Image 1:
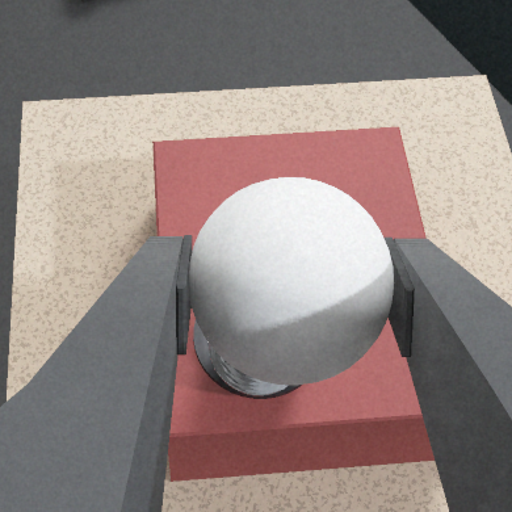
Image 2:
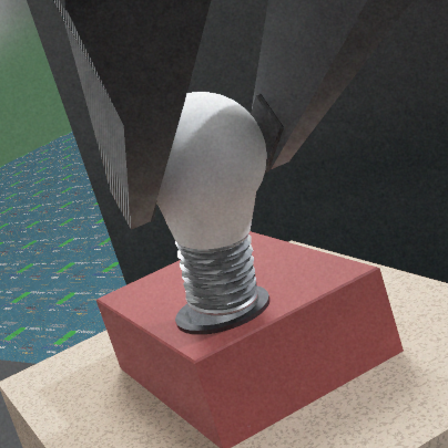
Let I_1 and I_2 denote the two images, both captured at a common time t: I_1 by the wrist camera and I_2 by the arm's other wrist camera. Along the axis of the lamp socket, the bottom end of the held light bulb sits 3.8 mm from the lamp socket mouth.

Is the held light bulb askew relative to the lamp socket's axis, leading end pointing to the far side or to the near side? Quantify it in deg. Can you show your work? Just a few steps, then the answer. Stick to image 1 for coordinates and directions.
If it were straight, the held light bulb would be seen about 26° from end-on
It's seen about 17° from end-on
Its rear end leans 26 - 17 = 9° to the near side, so its leading end points to the far side
So: 9° to the far side
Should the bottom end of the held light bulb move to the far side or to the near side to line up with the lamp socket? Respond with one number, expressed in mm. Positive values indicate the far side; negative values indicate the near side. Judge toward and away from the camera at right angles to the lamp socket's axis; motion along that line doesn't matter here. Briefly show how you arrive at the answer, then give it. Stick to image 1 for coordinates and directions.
Image 1: leading end at [256, 347], lamp socket at [259, 333]
Image 2: leading end at [222, 297], lamp socket at [221, 306]
Let g be the gap along the axis, d the offset away from image 1's camera, and s the offset to the right in image 1
s ≈ -0.2 mm
In image 1 it looks -2.3 mm out along the axis: 0.44 g + 0.9 d = -2.3
In image 2 it looks 1.8 mm out along the axis: 0.92 g + 0.37 d + 0.08 s = 1.8
Solving: g = 3.7 mm, d = -4.4 mm
So: +4.4
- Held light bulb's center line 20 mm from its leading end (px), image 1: [274, 312]
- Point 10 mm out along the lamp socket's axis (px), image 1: [261, 306]
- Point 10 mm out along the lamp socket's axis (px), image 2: [208, 268]
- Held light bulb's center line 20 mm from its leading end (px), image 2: [210, 219]
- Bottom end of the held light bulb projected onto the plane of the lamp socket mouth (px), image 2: [226, 312]
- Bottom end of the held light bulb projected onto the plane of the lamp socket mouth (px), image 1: [256, 356]
